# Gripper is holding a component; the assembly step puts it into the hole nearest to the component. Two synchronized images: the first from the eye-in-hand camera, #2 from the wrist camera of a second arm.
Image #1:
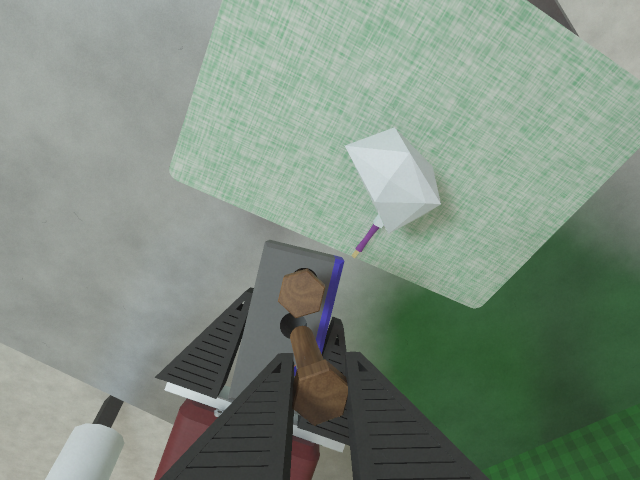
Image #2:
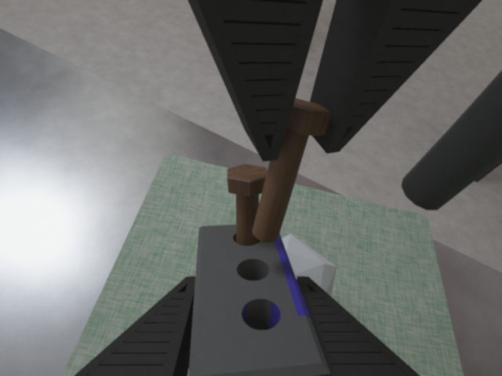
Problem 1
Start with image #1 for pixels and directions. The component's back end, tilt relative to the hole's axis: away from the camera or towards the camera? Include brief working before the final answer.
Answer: Tip at [301, 335]
30 mm back along its center line: [311, 367]
If it were straight, that would be at [297, 360]
The difference has a component of 5.0 px away from the camera
At about 2.76 px/mm, that's 5.0 / 2.76 = 1.8 mm
Its back end leans asin(1.8 / 30) = 3° that way, so its tip points towards the camera
Answer: away

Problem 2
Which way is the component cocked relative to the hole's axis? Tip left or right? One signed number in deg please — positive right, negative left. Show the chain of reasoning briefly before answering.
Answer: Tip at [301, 335]
30 mm back along its center line: [311, 367]
If it were straight, that would be at [297, 360]
The difference has a component of 15.1 px right
At about 2.81 px/mm, that's 15.1 / 2.81 = 5.4 mm
Its back end leans asin(5.4 / 30) = 10° that way, so its tip points left
Answer: -10
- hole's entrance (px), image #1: [293, 325]
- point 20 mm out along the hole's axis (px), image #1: [290, 338]
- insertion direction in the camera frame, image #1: [-0.01, -0.05, 1.00]
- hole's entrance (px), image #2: [253, 269]
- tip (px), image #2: [264, 236]
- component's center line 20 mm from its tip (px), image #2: [277, 190]
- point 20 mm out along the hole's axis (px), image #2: [253, 225]
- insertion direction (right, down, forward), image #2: [-0.01, 0.90, 0.43]
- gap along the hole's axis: 14.6 mm
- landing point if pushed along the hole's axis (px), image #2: [263, 267]
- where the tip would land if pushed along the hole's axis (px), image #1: [302, 326]

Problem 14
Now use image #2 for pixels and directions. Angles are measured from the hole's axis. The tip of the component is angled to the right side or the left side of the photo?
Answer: It is angled to the left side.

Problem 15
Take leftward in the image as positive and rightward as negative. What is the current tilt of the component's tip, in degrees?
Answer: 11°
